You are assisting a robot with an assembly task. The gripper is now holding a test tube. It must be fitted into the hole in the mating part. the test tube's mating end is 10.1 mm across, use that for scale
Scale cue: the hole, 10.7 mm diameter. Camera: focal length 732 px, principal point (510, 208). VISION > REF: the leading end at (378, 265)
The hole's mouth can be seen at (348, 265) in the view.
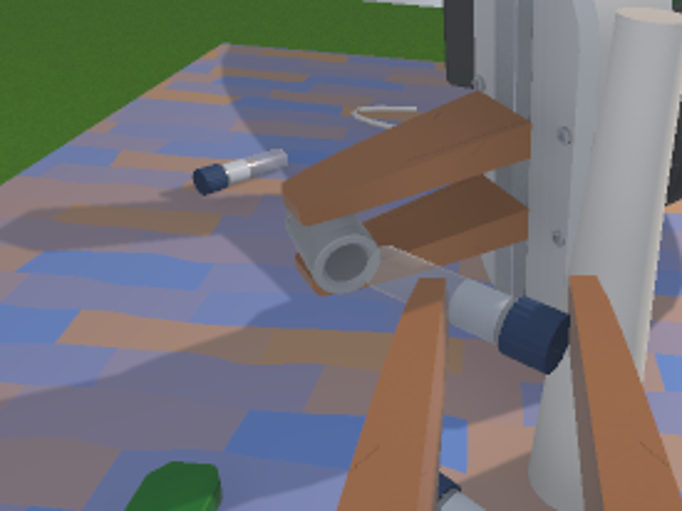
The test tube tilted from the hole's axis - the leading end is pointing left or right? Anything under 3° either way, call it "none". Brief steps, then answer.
Leading end at (378, 265)
30 mm back along its center line: (493, 315)
If it were straight, that would be at (437, 350)
The difference has a component of 68.2 px right
At about 5.07 px/mm, that's 68.2 / 5.07 = 13.5 mm
Its tail end leans asin(13.5 / 30) = 27° that way, so its leading end points left
=> left
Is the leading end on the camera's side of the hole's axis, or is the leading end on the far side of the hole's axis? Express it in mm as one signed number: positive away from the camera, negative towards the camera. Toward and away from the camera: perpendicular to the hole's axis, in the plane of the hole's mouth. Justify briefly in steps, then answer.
Leading end at (378, 265), hole at (348, 265)
Gap along the axis ≈ 13.7 mm
Pushed straight in, it lands at (356, 233)
Its miss has a component of 22.5 px towards the camera
Scale that way ≈ 3.26 px/mm
Offset = 22.5 / 3.26 = 6.9 mm
=> -6.9
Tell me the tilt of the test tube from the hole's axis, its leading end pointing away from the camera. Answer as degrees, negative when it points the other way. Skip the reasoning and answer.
-12
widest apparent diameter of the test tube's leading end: 41 px
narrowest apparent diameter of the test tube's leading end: 22 px
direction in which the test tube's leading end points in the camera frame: [-0.86, -0.31, 0.41]
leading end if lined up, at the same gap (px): (369, 298)
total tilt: 29°
